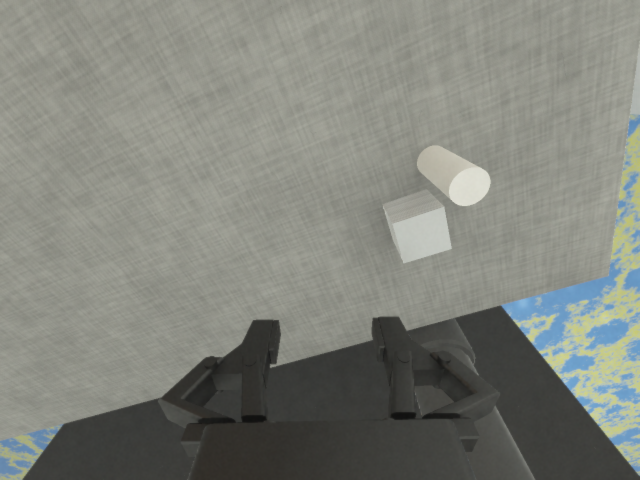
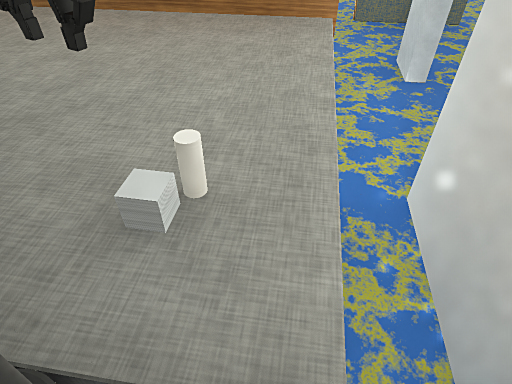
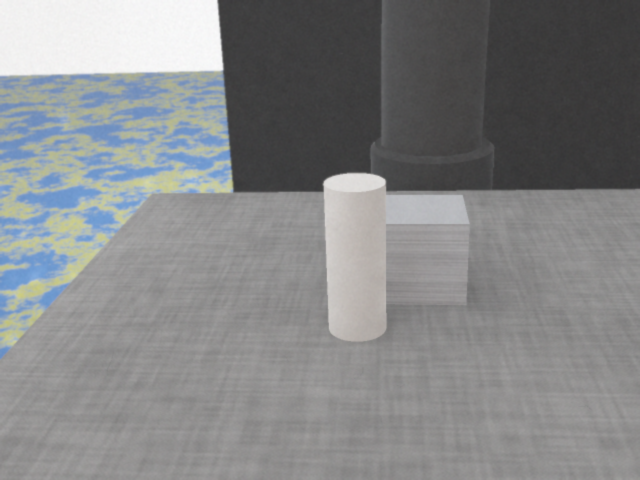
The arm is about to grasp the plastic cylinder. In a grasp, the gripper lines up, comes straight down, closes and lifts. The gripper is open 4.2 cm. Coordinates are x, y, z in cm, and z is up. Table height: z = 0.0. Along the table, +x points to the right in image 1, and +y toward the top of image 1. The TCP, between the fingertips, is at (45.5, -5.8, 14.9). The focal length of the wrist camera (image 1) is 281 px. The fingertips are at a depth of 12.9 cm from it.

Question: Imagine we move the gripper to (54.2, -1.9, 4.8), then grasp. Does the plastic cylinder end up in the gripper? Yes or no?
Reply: Yes

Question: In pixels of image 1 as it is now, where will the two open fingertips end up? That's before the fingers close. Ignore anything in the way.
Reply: (418, 177) and (478, 175)
